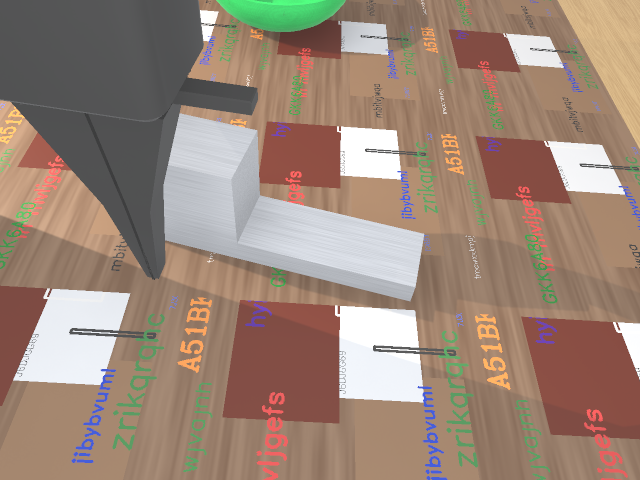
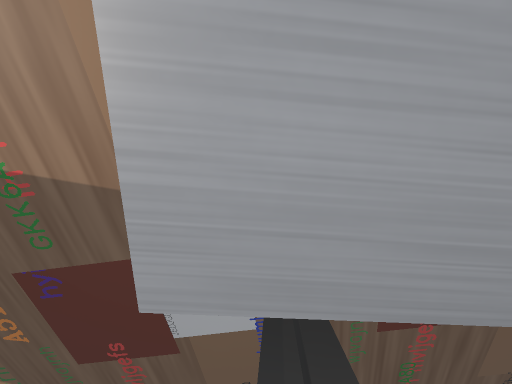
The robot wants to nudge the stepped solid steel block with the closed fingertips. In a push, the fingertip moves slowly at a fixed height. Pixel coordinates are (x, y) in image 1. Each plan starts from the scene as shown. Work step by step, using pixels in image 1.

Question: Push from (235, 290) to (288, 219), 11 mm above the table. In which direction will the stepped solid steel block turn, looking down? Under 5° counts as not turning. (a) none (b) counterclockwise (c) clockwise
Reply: Center of mass: (232, 201)
Looking along the push, its line passes 29 mm right of the center of mass.
Pushing on the right turns it counterclockwise.
Answer: b

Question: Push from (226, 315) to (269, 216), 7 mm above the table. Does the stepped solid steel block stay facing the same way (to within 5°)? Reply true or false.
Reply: Center of mass: (232, 201)
Looking along the push, its line passes 19 mm right of the center of mass.
Pushing on the right turns it counterclockwise.
Answer: false

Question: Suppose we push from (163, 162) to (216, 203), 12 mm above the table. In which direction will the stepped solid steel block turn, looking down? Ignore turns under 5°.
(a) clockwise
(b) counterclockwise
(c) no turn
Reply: Center of mass: (232, 201)
The line of the push goes through the center of mass.
The fingertip meets that side 63° from head-on, so it slides along it, and the force ends up right of the center of mass.
That turns it counterclockwise.
Answer: b
